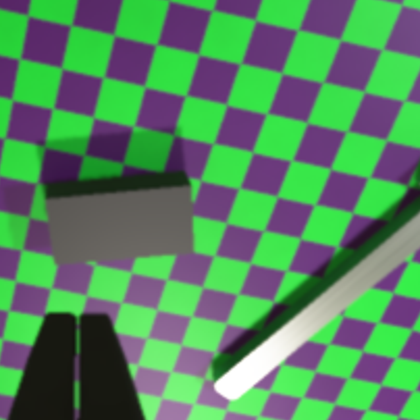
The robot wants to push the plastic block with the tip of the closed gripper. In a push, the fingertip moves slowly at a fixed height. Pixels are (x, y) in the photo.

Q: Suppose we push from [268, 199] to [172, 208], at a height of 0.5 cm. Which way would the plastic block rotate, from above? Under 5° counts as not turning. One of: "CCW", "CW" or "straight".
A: straight
